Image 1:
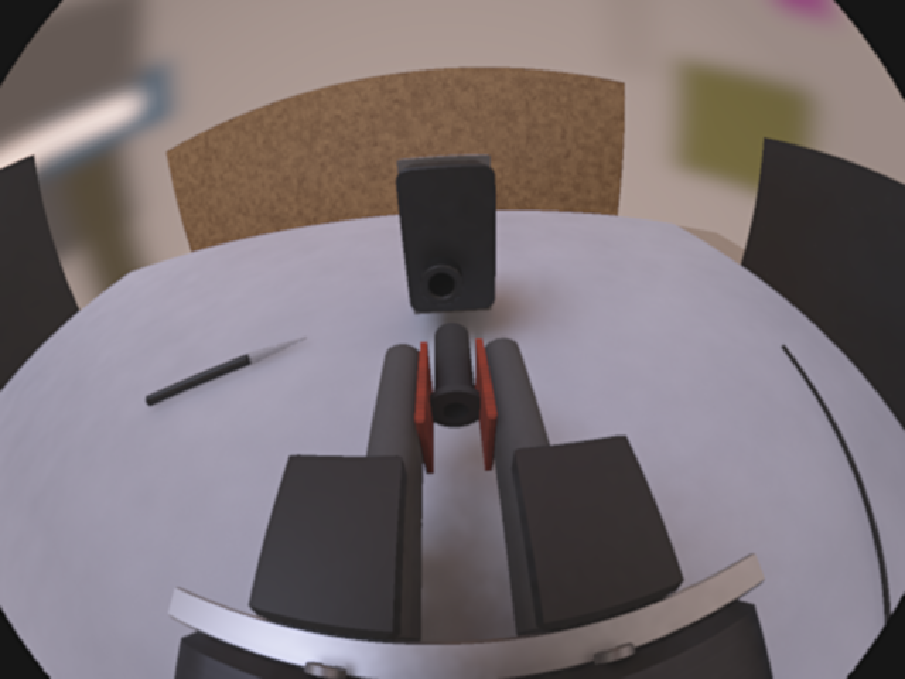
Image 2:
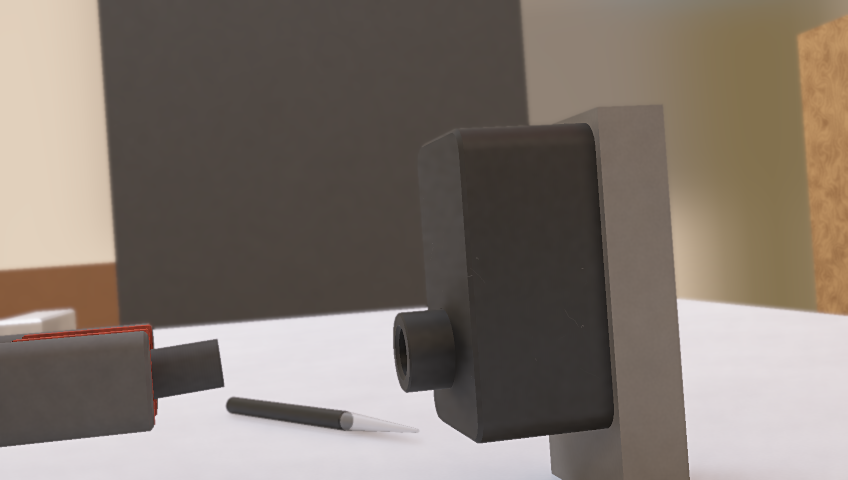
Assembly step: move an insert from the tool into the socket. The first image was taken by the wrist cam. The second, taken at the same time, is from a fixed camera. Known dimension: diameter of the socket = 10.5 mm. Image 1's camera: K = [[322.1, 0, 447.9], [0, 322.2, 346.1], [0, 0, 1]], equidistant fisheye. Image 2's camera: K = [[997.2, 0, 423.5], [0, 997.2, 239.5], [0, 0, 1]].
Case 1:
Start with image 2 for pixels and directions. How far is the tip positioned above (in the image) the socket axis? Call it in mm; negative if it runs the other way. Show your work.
Tip at x=221, y=362, socket at x=400, y=352
Gap along the axis ≈ 38.2 mm
Pushed straight in, it lands at x=402, y=345
Its miss has a component of 6.8 px toward the top of the picture
Scale that way ≈ 4.67 px/mm
Offset = 6.8 / 4.67 = 1.5 mm
So: 1.5
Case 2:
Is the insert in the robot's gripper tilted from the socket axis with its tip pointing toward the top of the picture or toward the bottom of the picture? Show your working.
Tip at x=221, y=362
10 mm back along its center line: x=171, y=371
If it were straight, that would be at x=171, y=367
The difference has a component of 3.7 px toward the bottom of the picture
At about 4.95 px/mm, that's 3.7 / 4.95 = 0.7 mm
Its rear end leans asin(0.7 / 10) = 4° that way, so its tip points toward the top of the picture
So: Up
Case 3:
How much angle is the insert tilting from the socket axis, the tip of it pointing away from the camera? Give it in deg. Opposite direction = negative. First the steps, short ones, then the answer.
If it were straight, the insert would be seen about 89° from end-on
It's seen about 89° from end-on
Its rear end leans 89 - 89 = 0°
So: 0
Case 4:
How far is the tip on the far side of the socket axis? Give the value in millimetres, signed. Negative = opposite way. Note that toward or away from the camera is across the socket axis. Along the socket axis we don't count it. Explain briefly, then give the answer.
Image 2: tip at x=221, y=362, socket at x=400, y=352
Image 1: tip at x=451, y=336, socket at x=441, y=286
Let g be the gap along the axis, d the offset away from image 2's camera, and s the offset downward in image 2
s ≈ -1.4 mm
In image 2 it looks 36.9 mm out along the axis: 0.98 g + 0.2 d = 36.9
In image 1 it looks 2.5 mm across the axis (right is positive): -0.99 d + 0.15 s = 2.5
Solving: g = 38.2 mm, d = -2.7 mm
So: -2.7
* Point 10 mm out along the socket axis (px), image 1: x=441, y=297
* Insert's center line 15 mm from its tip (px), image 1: x=453, y=373
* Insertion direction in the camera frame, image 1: [-0.03, -0.59, 0.81]
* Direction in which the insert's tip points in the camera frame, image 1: [-0.03, -0.65, 0.76]
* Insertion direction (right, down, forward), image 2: [0.97, -0.07, 0.23]
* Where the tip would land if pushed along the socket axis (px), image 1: x=448, y=281
